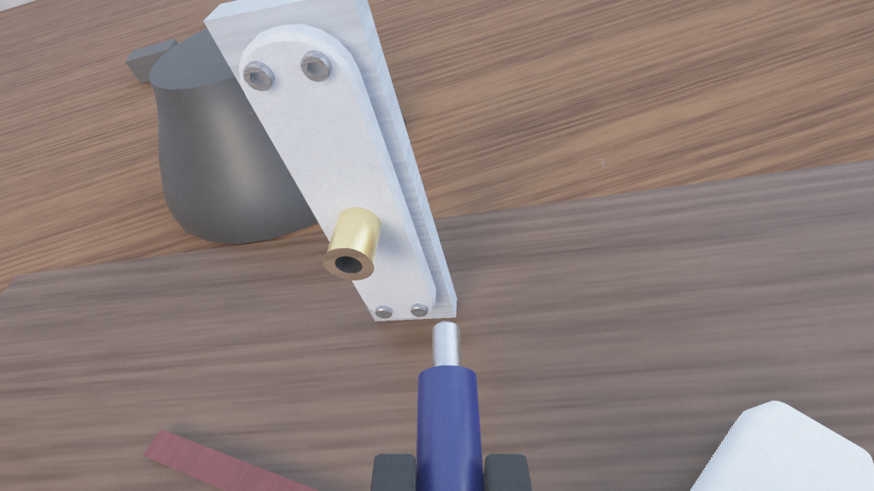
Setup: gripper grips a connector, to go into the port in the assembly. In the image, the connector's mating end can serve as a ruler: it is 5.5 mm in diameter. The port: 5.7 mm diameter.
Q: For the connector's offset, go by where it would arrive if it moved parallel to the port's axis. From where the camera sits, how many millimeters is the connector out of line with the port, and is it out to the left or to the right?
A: 21.5 mm, to the right

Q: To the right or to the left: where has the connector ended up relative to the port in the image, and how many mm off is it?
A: To the right, 21.5 mm

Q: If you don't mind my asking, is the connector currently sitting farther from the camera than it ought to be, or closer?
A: farther

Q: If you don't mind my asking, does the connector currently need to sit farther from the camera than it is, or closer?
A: closer

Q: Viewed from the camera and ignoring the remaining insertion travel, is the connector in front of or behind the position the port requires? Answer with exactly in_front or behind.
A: behind

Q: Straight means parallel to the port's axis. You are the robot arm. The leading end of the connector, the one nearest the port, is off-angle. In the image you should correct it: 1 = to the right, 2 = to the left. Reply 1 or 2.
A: 1

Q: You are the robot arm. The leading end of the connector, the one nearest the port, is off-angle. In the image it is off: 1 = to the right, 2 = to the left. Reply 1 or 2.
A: 2
